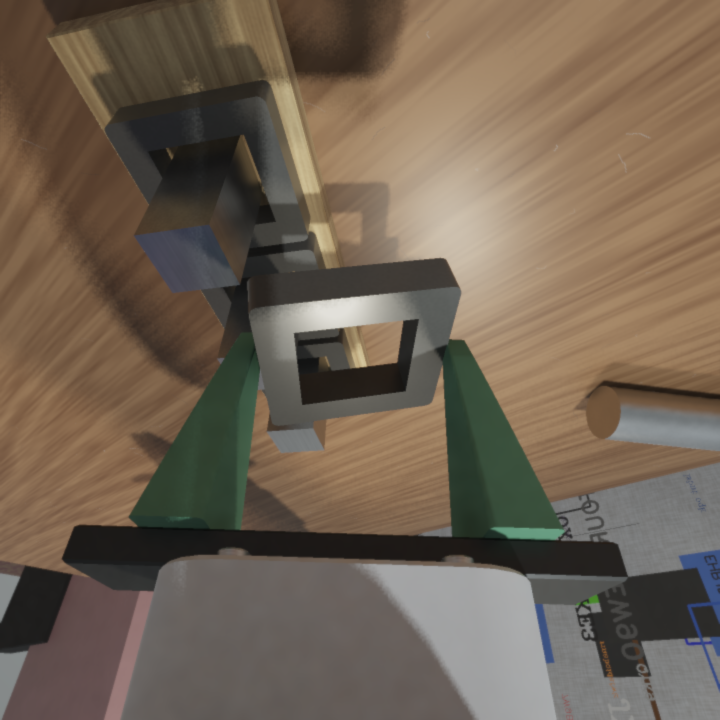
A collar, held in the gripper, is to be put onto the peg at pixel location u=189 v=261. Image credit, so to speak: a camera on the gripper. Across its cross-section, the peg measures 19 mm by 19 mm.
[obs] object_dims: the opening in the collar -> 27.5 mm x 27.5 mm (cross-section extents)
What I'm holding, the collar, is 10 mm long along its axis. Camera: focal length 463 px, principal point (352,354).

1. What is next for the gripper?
Tilt the collar's tail end 10° to the left and 5° further from the camera, pivoting on its leading end. Twist it 12° anticlockwise, as seen from its tail end. Shift the collar 41.8 mm to the left. Then push it straight on.
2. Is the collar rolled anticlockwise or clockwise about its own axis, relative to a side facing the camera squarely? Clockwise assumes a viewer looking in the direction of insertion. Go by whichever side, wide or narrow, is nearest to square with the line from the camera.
Clockwise
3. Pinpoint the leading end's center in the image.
(349,334)
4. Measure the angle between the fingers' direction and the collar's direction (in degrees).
11
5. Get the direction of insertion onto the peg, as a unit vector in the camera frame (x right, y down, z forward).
[0.03, -0.79, 0.61]
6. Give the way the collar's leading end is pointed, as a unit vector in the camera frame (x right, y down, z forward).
[-0.17, -0.76, 0.63]
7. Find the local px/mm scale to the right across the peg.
4.3
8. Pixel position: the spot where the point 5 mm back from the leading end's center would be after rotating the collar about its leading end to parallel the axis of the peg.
(348,350)
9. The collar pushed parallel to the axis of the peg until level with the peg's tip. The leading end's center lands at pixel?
(350,301)
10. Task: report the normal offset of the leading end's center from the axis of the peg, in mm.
41.8
